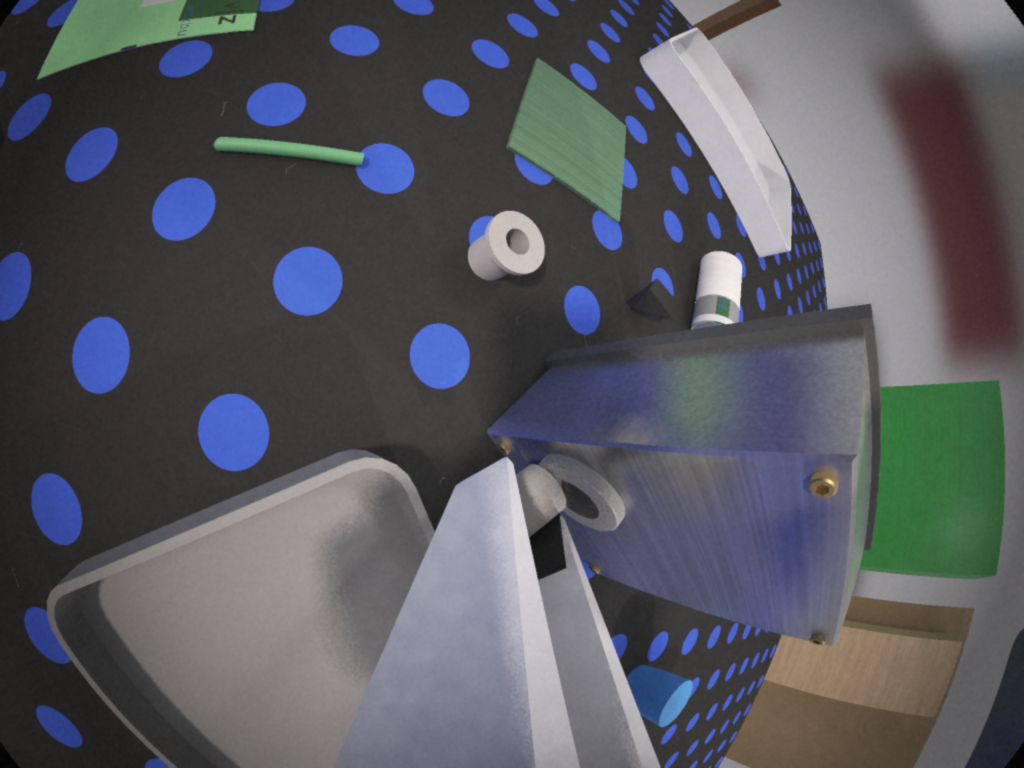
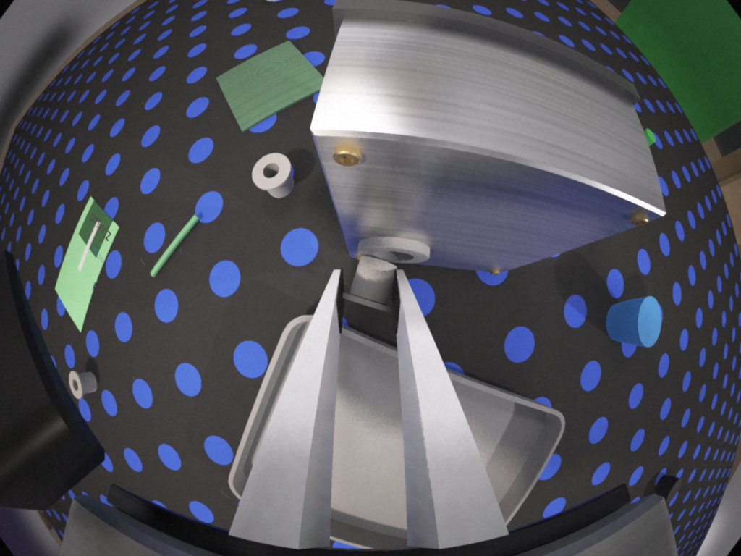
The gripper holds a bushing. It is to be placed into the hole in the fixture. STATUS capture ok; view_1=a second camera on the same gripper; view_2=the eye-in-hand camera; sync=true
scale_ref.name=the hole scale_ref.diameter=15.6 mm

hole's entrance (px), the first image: (574, 499)
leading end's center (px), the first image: (545, 487)
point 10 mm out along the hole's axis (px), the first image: (551, 528)
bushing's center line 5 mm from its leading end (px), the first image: (532, 498)
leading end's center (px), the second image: (379, 262)
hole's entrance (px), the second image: (393, 256)
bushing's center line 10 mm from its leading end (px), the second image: (371, 286)
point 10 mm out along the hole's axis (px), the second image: (391, 282)
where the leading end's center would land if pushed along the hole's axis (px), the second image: (379, 258)
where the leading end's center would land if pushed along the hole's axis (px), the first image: (549, 483)
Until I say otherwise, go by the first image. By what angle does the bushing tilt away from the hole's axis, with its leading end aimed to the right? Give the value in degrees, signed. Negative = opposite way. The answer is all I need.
+10.3
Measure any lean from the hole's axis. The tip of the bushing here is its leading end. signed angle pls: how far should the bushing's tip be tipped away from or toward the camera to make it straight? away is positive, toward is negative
-6.0°
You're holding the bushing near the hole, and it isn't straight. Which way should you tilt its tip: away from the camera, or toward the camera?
toward
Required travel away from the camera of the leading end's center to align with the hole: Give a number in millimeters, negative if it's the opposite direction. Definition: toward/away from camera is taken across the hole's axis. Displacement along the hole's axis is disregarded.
-2
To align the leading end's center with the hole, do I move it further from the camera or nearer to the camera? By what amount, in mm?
2 mm nearer
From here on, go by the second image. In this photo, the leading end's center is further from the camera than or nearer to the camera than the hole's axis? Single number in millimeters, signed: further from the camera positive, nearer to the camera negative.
+6
